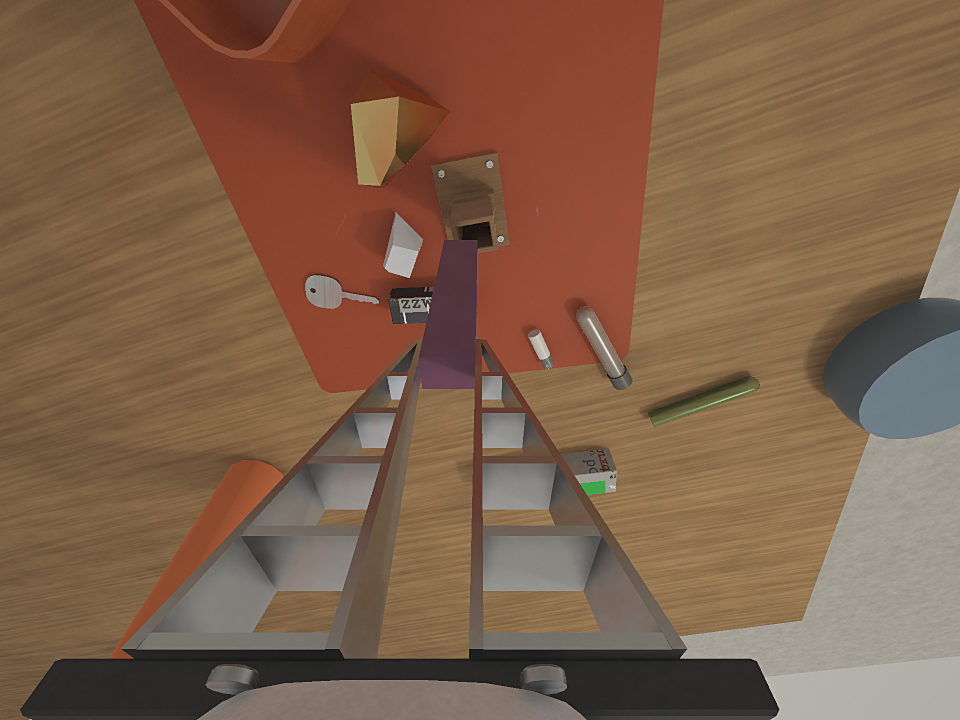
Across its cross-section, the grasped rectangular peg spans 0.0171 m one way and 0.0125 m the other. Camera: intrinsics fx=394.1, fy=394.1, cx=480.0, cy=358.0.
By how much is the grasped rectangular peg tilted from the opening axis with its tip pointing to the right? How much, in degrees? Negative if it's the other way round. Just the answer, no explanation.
0

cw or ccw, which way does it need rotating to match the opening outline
ccw

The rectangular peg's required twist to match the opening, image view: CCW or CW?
CCW

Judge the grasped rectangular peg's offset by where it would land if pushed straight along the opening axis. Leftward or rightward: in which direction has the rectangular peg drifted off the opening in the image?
Leftward

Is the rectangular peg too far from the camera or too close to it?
Too far from the camera, by 5 mm.

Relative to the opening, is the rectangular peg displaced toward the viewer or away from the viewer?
Away from the viewer

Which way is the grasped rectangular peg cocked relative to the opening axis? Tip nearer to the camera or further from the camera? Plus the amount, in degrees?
nearer, 1°
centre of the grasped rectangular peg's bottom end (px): (461, 251)
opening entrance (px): (474, 236)
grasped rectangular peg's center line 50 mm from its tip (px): (456, 295)
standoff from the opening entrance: 10 mm
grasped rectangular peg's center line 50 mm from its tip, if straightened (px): (457, 294)
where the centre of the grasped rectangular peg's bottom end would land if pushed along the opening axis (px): (461, 245)
